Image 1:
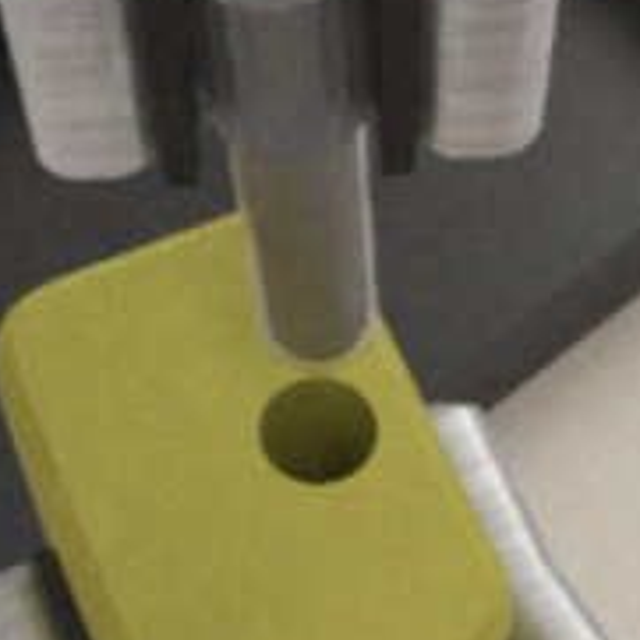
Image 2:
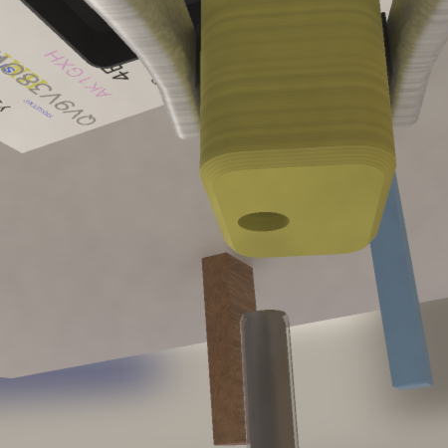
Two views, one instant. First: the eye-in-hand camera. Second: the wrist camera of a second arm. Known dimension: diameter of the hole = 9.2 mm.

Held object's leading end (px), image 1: (319, 327)
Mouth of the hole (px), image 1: (318, 430)
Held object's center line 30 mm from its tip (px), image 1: (289, 78)
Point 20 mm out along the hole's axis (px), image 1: (313, 304)
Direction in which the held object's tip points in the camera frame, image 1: [0.08, 0.37, 0.92]
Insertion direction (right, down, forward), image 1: [0.04, 0.38, 0.93]
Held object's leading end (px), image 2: (264, 314)
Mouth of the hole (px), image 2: (263, 222)
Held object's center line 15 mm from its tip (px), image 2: (270, 406)
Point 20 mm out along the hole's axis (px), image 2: (266, 334)
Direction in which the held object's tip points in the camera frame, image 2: [-0.07, -0.95, 0.31]
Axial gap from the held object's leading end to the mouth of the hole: 16.8 mm
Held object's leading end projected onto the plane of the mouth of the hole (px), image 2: (261, 221)
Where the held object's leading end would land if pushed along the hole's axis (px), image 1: (322, 430)
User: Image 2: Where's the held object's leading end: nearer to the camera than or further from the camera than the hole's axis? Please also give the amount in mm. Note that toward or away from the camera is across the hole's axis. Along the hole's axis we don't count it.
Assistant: Nearer, 0.2 mm
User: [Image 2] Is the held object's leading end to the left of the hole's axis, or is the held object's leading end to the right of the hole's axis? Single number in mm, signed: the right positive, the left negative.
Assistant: -0.3
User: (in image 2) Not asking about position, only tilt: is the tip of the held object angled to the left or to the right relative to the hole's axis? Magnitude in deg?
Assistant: Left, 2 degrees
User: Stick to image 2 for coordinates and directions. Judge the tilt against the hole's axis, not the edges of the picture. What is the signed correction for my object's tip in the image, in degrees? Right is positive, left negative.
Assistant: 2°
